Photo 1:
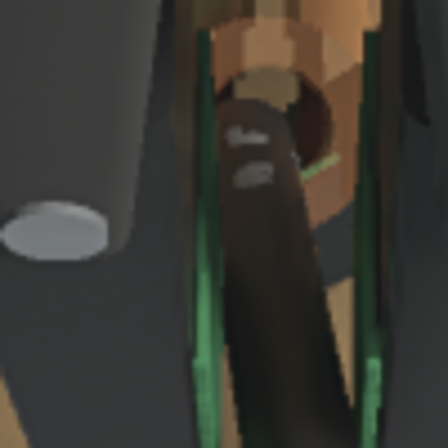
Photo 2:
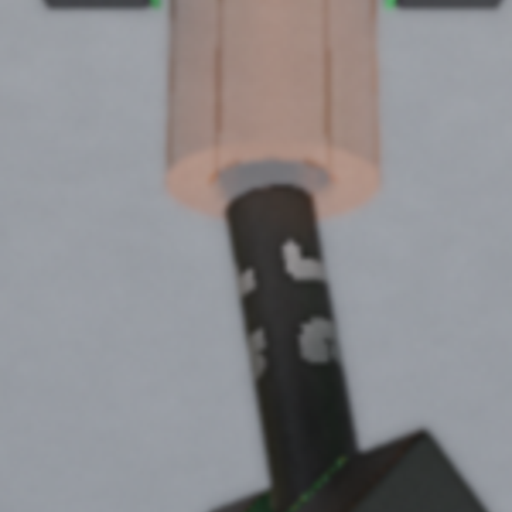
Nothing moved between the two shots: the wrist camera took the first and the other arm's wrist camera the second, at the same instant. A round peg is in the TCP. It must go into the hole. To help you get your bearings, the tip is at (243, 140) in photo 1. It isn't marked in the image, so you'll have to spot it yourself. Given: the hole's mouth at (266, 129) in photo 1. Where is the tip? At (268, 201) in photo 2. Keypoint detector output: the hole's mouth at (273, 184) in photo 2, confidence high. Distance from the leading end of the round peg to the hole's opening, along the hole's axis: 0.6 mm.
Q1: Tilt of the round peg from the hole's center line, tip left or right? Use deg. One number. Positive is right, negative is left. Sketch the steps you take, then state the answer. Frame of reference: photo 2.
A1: Tip at (268, 201)
20 mm back along its center line: (314, 466)
If it were straight, that would be at (268, 470)
The difference has a component of 46.7 px right
At about 14.52 px/mm, that's 46.7 / 14.52 = 3.2 mm
Its rear end leans asin(3.2 / 20) = 9° that way, so its tip points left
Answer: -9
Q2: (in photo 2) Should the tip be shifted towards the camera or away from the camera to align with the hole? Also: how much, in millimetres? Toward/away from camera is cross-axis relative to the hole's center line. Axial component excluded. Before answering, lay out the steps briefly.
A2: Photo 2: tip at (268, 201), hole at (273, 184)
Photo 1: tip at (243, 140), hole at (266, 129)
Let g be the gap along the axis, d the offset away from photo 2's camera, and s the offset to the right in photo 2
s ≈ -0.3 mm
In photo 2 it looks 1.2 mm out along the axis: 0.92 g + 0.39 d = 1.2
In photo 1 it looks -1.5 mm across the axis (right is positive): -0.83 d + 0.56 s = -1.5
Solving: g = 0.6 mm, d = 1.6 mm
Answer: Towards, 1.6 mm
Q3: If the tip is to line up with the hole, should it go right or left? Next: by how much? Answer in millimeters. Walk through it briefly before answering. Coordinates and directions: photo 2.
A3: Tip at (268, 201), hole at (273, 184)
Gap along the axis ≈ 0.6 mm
Pushed straight in, it lands at (268, 193)
Its miss has a component of 4.6 px left
Scale that way ≈ 13.73 px/mm
Offset = 4.6 / 13.73 = 0.3 mm
Answer: Right, 0.3 mm
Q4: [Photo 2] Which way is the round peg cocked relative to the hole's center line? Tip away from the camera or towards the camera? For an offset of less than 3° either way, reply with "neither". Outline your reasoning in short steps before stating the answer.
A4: If it were straight, the round peg would be seen about 68° from end-on
It's seen about 68° from end-on
Its rear end leans 68 - 68 = 0°
Answer: neither
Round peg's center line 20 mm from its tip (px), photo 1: (268, 278)
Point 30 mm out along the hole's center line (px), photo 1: (262, 285)
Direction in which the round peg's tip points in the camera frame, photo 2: [-0.16, -0.89, 0.42]
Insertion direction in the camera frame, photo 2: [0.00, -0.91, 0.42]
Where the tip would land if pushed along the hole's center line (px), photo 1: (243, 137)
